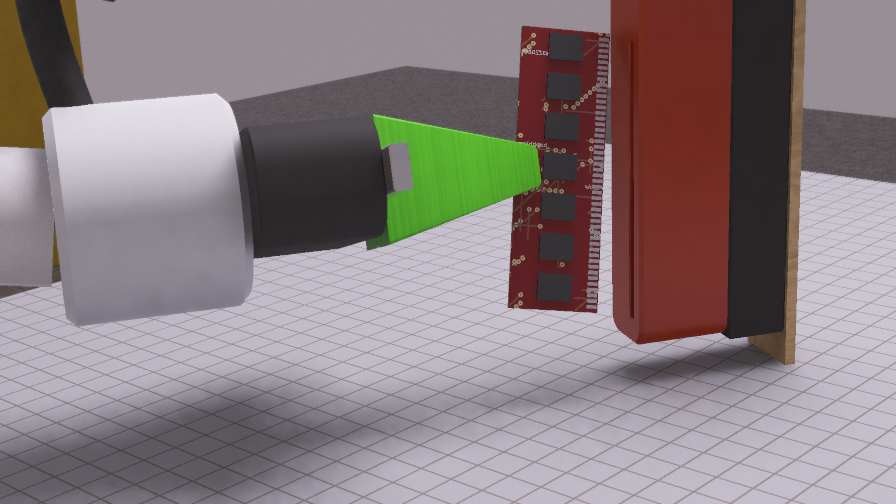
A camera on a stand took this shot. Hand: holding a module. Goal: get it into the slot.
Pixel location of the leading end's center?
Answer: (603, 172)

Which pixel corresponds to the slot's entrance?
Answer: (631, 184)

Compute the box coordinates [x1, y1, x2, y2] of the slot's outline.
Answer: [629, 44, 633, 316]

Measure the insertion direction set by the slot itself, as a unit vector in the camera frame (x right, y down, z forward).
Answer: [0.96, -0.12, 0.26]

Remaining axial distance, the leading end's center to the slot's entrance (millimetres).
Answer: 10.2 mm

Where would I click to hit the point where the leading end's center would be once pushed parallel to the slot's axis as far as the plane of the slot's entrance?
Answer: (629, 169)

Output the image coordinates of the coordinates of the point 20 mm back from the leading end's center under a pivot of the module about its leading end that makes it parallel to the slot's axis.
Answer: (549, 178)

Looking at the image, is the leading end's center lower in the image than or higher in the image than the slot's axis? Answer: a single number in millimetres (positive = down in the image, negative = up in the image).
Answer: -5.0

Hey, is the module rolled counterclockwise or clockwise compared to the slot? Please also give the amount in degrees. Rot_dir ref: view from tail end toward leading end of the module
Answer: counterclockwise, 18°

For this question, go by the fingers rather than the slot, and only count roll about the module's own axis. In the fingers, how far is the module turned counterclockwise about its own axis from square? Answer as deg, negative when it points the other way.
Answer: 0

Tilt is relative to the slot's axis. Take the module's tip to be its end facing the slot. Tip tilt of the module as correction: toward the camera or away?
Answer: As correction, the tip should be tilted 5° away from the camera.

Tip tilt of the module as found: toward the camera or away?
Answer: As found, the tip is tilted 5° toward the camera.

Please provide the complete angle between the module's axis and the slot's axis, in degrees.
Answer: 12°
